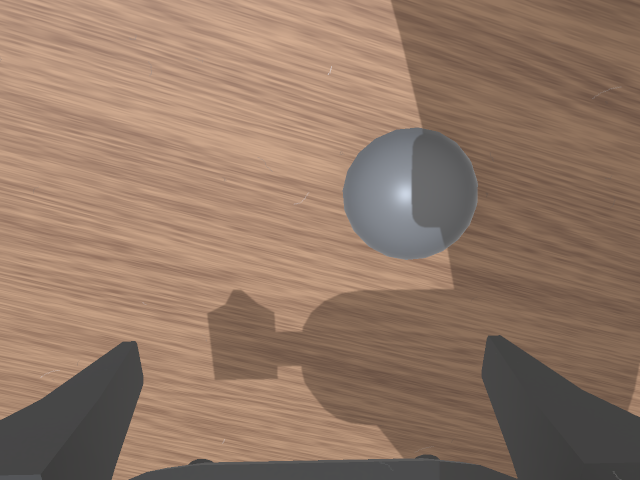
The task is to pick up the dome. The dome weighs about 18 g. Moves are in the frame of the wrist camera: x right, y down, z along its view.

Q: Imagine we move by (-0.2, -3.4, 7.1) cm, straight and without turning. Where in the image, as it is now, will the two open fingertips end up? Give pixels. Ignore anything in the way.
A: (197, 234) and (424, 231)

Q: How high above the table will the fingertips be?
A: -0.8 cm

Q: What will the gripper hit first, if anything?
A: The dome

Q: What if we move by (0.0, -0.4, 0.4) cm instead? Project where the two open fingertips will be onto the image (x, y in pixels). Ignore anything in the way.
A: (145, 343) and (479, 337)

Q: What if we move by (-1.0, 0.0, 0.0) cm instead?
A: (103, 360) and (447, 355)
